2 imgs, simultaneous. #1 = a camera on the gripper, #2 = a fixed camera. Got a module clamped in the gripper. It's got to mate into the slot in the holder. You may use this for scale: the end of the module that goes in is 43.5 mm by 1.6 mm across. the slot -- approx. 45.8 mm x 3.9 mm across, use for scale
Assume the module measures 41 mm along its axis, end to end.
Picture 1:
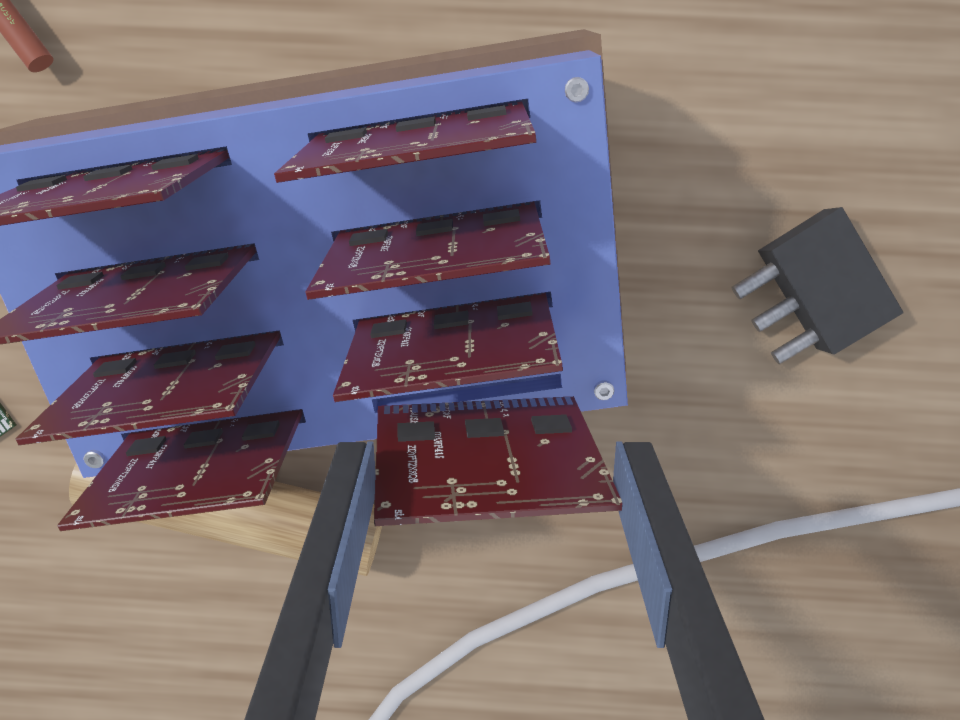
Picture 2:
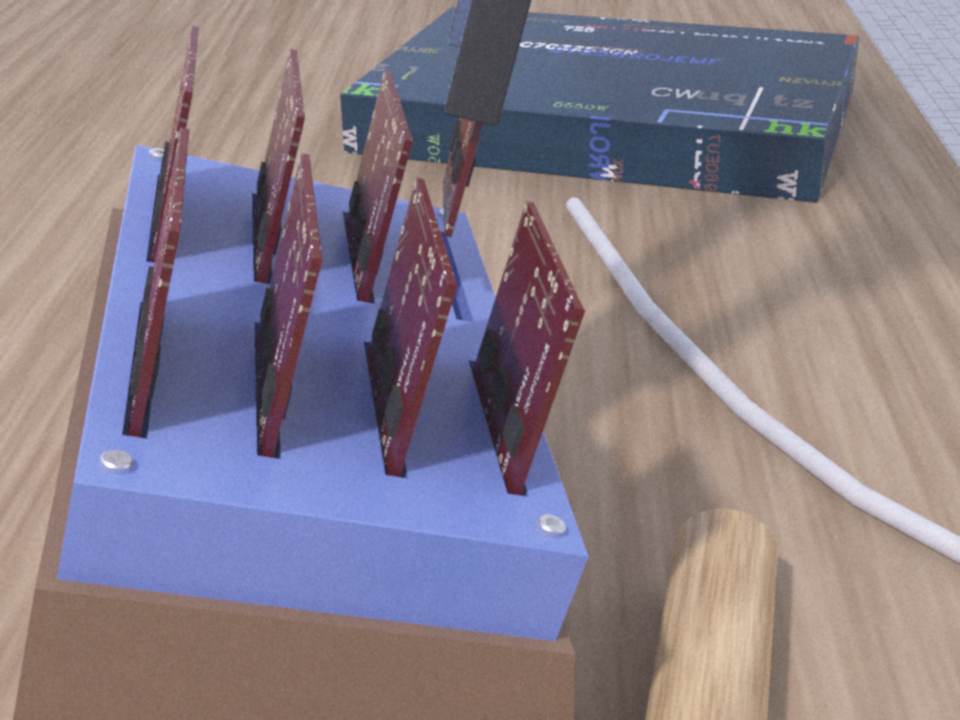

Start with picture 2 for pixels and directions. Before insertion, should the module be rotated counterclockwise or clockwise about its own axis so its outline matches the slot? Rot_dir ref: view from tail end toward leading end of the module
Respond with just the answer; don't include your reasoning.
counterclockwise
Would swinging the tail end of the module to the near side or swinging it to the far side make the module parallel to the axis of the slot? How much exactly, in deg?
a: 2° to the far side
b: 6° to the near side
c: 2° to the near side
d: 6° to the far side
b
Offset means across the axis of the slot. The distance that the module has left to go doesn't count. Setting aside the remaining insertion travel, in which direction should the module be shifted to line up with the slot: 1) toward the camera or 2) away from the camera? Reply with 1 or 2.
1
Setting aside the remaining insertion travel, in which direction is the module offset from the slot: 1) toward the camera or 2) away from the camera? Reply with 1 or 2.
2
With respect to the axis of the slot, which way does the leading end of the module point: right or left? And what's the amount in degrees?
1° right
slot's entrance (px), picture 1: [466, 393]
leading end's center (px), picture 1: [476, 403]
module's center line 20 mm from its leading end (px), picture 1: [487, 451]
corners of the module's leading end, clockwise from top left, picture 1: [379, 405], [572, 395], [572, 402], [379, 411]
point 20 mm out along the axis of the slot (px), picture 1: [465, 437]
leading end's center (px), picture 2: [446, 208]
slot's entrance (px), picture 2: [450, 272]
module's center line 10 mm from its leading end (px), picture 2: [458, 164]
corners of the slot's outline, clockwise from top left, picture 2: [429, 229], [445, 232], [474, 322], [456, 319]
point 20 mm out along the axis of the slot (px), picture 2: [475, 190]
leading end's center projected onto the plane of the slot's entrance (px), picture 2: [430, 263]
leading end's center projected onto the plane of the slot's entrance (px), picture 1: [476, 376]
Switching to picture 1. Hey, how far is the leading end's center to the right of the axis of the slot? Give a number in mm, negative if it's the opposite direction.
2
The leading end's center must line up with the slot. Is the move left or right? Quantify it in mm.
2 mm left
